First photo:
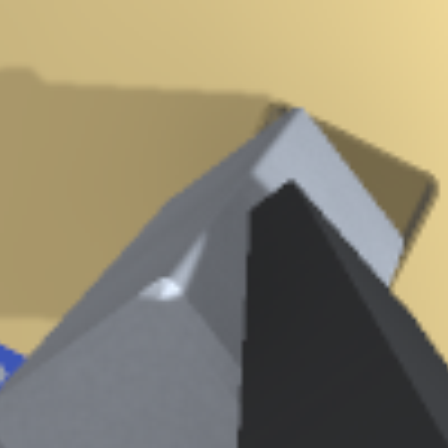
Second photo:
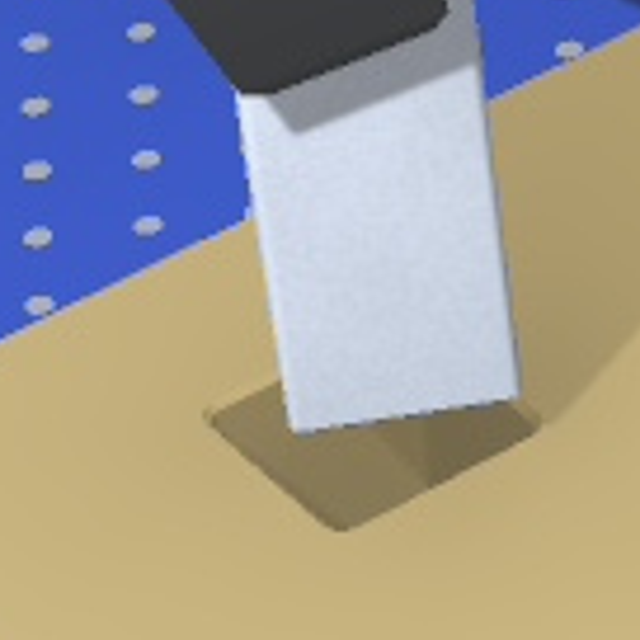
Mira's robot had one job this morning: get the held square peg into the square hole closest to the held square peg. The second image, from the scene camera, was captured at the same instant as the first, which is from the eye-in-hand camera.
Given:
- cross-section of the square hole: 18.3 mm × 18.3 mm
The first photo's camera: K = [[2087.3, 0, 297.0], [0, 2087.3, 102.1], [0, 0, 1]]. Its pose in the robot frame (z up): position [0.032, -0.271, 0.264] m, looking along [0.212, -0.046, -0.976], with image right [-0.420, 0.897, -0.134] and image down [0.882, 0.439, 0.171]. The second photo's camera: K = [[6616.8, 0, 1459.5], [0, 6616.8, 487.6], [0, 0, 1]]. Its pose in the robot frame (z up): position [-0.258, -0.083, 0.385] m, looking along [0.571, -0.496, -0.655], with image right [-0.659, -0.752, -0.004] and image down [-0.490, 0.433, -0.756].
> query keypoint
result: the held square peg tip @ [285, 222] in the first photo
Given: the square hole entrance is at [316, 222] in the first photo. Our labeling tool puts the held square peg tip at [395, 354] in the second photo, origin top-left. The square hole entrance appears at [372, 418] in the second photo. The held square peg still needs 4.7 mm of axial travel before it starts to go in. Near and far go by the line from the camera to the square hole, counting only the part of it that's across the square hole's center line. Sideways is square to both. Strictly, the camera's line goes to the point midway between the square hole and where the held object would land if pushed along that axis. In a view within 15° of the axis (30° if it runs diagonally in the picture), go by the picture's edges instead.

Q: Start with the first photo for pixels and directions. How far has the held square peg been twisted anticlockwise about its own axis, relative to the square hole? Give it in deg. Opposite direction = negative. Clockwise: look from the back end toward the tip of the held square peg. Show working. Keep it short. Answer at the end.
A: Across its tip, its midline runs from [237, 160] to [332, 283]
Matched to the square hole, that would run from [215, 187] to [355, 256]
So it's rolled about 27° clockwise
=> -27
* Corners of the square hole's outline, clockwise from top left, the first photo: [273, 103], [437, 183], [359, 340], [198, 261]
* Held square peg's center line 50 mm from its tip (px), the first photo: [193, 371]
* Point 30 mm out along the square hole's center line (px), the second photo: [326, 105]
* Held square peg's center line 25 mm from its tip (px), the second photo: [358, 92]
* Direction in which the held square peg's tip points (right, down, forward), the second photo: [0.00, 0.76, 0.65]
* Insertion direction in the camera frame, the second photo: [0.00, 0.76, 0.65]
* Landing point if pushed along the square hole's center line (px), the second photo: [402, 402]
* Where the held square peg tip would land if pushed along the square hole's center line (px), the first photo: [291, 211]
